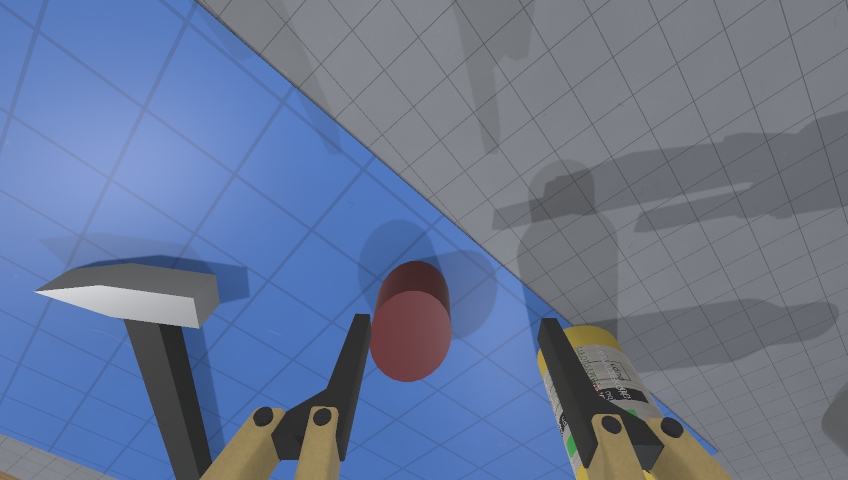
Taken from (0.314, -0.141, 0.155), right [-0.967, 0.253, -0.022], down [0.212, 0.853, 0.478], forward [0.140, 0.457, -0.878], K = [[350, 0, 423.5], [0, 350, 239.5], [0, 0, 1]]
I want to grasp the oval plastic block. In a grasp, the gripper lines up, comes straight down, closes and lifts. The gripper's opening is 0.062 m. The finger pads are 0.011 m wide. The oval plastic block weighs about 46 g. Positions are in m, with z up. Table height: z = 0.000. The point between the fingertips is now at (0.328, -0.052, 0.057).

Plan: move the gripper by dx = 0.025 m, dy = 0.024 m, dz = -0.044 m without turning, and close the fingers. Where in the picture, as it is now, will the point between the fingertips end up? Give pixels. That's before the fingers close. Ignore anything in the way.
(412, 311)

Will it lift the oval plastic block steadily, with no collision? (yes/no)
yes
